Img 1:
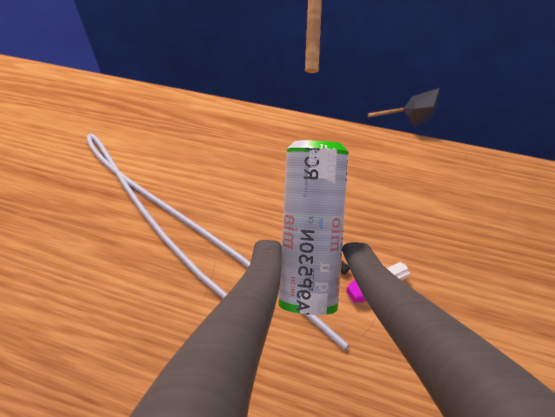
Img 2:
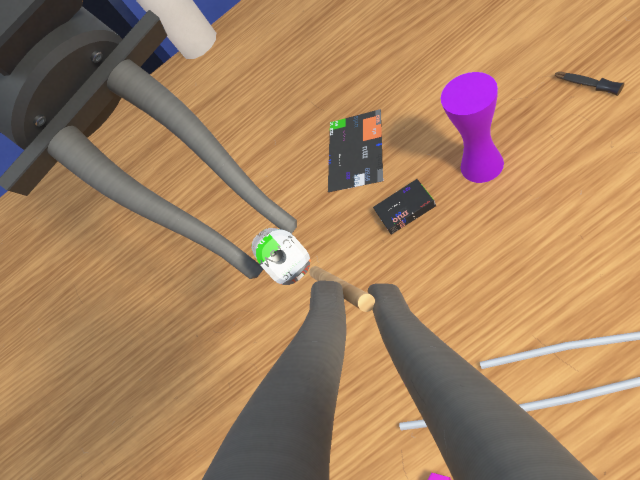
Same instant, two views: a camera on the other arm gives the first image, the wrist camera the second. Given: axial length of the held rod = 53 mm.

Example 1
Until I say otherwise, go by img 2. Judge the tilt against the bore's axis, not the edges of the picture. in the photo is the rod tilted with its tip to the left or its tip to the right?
left
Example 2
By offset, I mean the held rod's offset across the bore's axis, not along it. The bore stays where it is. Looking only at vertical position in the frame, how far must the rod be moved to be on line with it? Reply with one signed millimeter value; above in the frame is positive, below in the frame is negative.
+3 mm
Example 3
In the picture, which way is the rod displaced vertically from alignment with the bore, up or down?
Down
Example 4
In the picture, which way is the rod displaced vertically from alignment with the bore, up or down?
Down
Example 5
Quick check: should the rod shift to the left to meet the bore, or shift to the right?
It should shift to the left.
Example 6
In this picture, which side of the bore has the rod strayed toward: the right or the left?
It has strayed toward the right.
